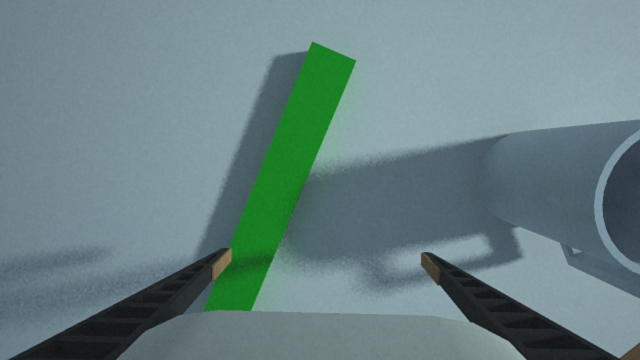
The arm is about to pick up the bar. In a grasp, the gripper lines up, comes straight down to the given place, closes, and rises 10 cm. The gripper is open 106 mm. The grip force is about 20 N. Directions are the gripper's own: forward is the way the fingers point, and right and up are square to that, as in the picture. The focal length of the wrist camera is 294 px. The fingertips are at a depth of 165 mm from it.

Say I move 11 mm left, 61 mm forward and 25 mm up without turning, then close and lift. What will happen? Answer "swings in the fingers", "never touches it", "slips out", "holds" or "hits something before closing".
holds

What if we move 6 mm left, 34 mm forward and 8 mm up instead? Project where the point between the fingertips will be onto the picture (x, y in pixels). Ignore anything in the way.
[316, 226]

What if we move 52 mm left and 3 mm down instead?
[234, 259]

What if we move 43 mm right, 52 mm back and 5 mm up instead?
[437, 293]

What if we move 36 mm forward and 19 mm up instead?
[326, 210]
